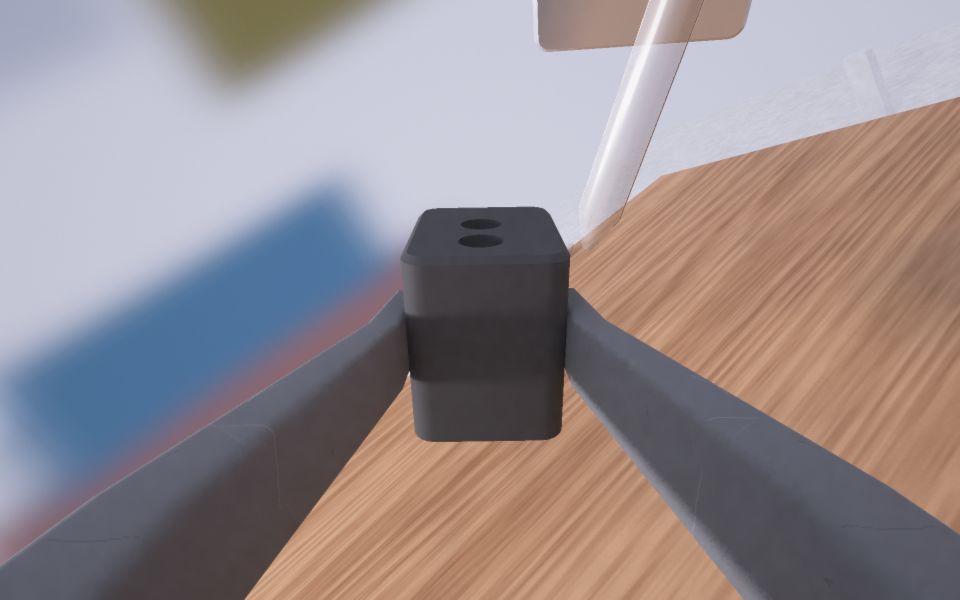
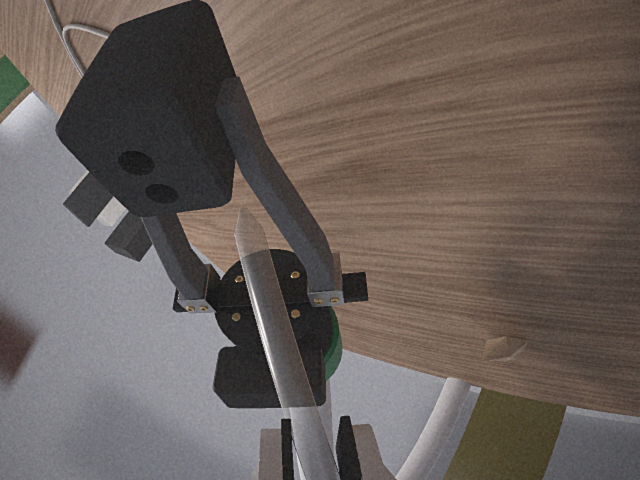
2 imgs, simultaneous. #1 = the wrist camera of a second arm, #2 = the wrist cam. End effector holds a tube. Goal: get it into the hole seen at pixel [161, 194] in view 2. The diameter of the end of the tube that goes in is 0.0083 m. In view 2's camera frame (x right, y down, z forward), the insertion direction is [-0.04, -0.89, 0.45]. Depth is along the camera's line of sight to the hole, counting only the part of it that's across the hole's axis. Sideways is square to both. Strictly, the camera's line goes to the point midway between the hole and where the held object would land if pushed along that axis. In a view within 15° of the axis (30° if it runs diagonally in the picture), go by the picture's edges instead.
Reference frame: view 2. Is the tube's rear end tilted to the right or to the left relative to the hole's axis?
right
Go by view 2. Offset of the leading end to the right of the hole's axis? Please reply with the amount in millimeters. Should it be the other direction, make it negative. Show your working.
Leading end at [243, 209], hole at [161, 194]
Gap along the axis ≈ 1.4 mm
Pushed straight in, it lands at [243, 204]
Its miss has a component of 83.0 px to the right
Scale that way ≈ 3.46 px/mm
Offset = 83.0 / 3.46 = 24.0 mm
Answer: 24.0
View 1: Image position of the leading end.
[587, 247]
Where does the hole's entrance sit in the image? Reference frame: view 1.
[480, 240]
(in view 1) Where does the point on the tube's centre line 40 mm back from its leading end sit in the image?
[666, 29]
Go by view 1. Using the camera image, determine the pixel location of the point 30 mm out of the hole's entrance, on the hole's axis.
[477, 95]
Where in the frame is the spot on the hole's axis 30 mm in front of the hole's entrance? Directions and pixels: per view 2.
[144, 296]
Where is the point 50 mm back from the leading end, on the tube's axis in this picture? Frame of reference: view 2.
[292, 384]
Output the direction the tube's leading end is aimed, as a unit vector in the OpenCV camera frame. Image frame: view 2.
[-0.30, -0.88, 0.36]
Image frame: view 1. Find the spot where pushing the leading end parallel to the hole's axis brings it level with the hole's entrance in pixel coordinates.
[586, 254]
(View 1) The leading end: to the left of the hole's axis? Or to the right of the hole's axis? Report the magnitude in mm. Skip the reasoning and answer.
right, 22.3 mm
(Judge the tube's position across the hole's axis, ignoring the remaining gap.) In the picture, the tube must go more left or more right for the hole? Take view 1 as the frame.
More left
